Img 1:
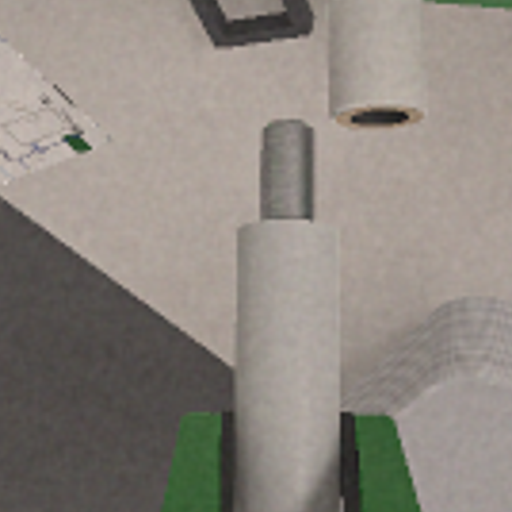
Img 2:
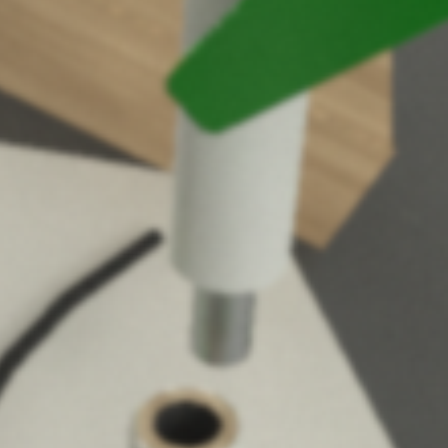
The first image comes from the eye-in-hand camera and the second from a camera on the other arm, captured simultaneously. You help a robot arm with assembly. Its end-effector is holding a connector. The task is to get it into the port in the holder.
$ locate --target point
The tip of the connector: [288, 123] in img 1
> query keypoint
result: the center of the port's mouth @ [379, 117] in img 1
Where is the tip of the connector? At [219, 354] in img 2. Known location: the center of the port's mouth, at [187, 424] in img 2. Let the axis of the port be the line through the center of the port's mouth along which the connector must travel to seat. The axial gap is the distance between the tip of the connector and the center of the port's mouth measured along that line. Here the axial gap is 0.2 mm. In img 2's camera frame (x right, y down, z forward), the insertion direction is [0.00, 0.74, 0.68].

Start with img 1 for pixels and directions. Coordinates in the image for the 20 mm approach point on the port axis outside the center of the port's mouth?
[388, 315]

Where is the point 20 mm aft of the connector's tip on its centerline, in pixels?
[287, 321]

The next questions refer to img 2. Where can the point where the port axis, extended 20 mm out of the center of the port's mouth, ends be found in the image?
[194, 240]

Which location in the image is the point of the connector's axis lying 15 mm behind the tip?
[231, 217]

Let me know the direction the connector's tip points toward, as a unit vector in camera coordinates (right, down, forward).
[-0.03, 0.75, 0.66]

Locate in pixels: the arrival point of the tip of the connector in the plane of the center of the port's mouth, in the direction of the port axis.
[219, 356]

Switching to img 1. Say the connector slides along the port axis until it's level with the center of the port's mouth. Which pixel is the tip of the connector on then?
[288, 121]

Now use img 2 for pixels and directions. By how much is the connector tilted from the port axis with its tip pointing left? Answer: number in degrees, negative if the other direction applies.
+2

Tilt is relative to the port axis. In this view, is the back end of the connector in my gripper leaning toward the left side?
No

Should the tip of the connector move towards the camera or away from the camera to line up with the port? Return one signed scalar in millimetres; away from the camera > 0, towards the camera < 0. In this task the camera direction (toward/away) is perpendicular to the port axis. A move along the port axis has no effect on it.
-8.8

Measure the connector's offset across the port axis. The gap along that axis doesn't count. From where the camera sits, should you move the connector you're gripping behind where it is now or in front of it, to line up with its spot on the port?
In front

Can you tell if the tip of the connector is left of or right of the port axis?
right

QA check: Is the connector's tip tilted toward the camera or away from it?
The tip is tilted 2° toward the camera.

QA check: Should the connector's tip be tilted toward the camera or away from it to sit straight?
The tip should be tilted 2° away from the camera.
